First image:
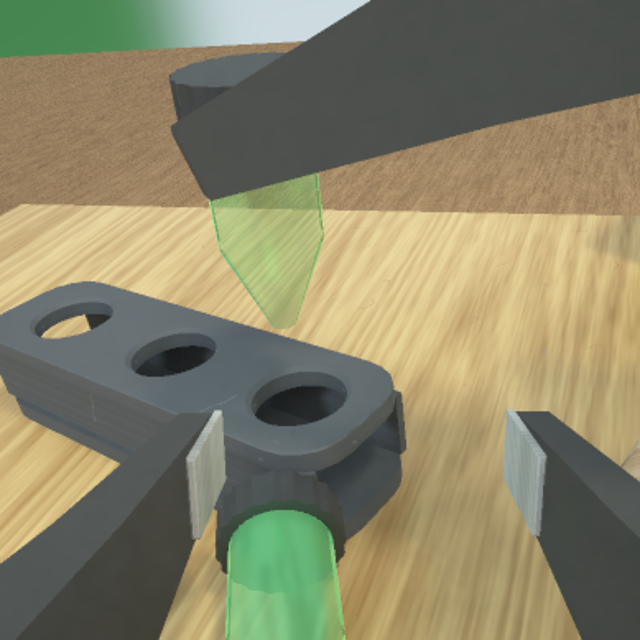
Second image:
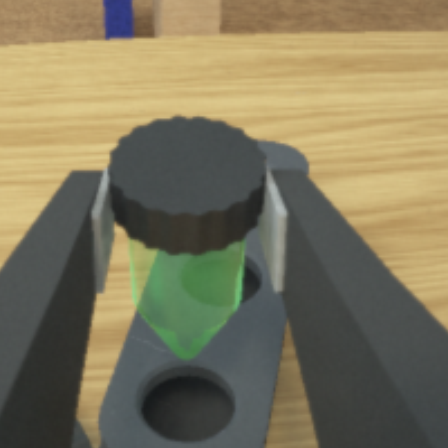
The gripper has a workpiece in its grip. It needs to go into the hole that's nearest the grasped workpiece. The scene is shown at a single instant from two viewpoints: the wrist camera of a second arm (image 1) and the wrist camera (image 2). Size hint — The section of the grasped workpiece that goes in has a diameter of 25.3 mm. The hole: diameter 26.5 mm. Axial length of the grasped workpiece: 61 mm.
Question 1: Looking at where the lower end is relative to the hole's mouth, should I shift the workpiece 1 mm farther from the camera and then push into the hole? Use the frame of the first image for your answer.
Yes. It's already straight, so go ahead.

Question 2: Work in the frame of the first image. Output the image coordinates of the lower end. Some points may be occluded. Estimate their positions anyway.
[284, 322]

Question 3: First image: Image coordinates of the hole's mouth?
[298, 393]

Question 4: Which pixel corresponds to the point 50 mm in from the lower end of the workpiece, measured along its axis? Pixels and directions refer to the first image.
[253, 122]

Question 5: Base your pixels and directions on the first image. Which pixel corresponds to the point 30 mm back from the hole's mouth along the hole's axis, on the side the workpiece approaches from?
[279, 295]

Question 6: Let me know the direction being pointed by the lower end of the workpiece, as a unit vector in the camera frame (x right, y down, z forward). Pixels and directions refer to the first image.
[0.07, 0.81, 0.58]

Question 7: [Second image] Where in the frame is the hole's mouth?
[187, 399]

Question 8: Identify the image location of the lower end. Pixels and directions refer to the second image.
[186, 349]

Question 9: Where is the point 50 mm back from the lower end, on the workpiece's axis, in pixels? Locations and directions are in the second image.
[187, 202]

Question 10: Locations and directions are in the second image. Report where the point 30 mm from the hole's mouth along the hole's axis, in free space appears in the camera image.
[188, 330]

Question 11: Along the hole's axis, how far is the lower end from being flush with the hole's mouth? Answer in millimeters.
23 mm

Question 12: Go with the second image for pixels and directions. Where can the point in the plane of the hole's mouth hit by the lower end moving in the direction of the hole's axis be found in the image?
[186, 400]

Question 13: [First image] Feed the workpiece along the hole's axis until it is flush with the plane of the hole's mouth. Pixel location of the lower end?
[297, 395]
